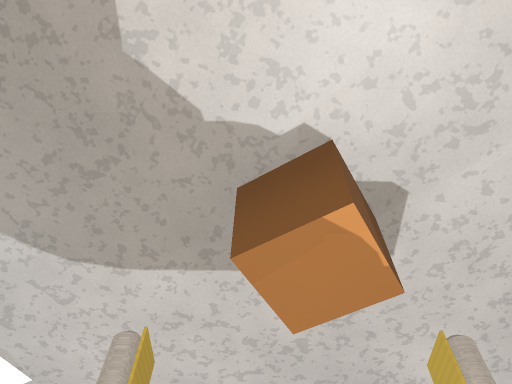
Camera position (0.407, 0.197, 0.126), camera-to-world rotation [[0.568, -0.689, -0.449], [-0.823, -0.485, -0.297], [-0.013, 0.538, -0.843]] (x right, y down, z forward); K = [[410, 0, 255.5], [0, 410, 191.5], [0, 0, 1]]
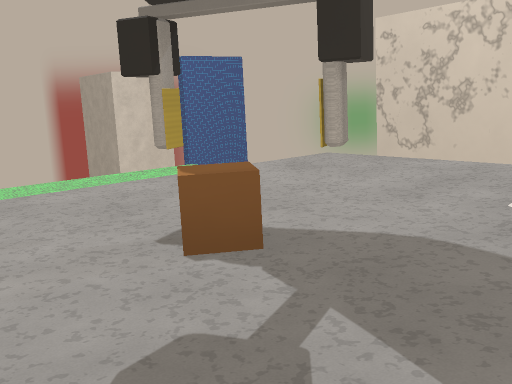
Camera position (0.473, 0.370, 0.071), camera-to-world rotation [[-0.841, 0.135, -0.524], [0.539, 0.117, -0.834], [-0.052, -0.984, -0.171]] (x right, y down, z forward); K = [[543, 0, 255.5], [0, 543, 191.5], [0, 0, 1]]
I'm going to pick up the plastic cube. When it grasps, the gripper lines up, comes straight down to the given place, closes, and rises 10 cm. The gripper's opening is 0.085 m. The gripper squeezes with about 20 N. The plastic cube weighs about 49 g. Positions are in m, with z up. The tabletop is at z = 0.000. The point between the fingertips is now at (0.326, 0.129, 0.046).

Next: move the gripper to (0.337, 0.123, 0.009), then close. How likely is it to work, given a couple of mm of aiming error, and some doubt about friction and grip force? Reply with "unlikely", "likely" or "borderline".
borderline

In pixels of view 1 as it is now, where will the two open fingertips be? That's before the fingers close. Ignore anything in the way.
(202, 248) and (431, 251)

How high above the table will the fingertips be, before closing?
0.009 m

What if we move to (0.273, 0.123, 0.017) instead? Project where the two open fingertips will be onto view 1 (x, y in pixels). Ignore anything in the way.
(122, 354) and (322, 356)

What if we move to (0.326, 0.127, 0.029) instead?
(168, 302) and (418, 305)

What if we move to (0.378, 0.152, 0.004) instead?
(191, 115) and (461, 117)
